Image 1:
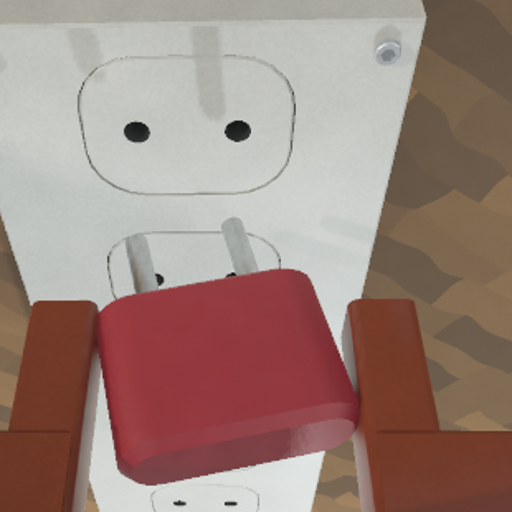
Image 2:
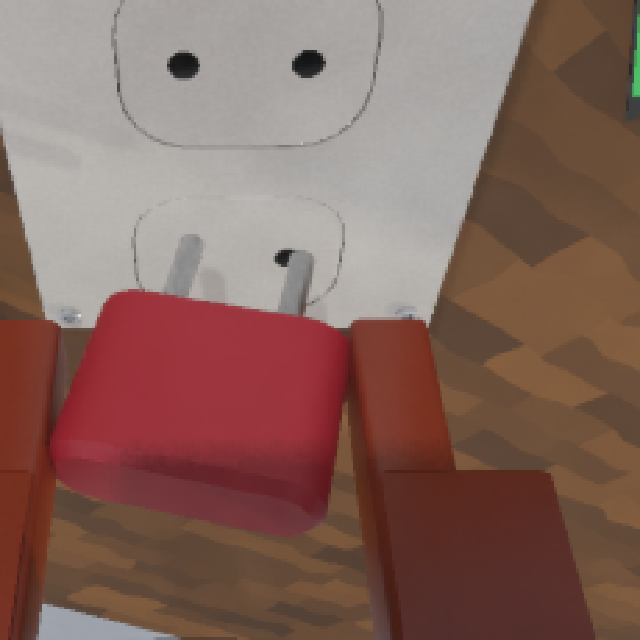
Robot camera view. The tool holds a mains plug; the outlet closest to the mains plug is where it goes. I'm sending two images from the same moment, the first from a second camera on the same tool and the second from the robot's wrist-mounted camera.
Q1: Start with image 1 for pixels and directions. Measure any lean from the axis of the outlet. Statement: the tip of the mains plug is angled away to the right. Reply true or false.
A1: false

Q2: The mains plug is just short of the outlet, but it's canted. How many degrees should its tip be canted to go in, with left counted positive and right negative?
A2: -12.9°

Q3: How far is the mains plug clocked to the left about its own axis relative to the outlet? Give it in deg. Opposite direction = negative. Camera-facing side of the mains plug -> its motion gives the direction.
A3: 0.0

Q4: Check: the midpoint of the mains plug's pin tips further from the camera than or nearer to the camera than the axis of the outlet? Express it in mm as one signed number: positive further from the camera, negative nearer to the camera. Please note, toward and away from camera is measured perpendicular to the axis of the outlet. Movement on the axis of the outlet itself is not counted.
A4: 15

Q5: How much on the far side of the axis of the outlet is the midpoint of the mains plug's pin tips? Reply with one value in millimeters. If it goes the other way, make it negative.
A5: 15
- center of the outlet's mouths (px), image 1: x=187, y=131
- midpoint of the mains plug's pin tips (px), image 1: x=183, y=231
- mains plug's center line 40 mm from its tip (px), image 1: x=231, y=405
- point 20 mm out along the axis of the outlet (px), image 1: x=184, y=206
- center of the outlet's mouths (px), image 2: x=237, y=258
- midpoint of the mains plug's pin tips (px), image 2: x=247, y=249
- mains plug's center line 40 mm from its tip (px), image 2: x=193, y=444
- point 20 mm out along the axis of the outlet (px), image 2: x=240, y=340
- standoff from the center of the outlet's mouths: 12 mm
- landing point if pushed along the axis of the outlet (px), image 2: x=245, y=201
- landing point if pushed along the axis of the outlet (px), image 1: x=185, y=190
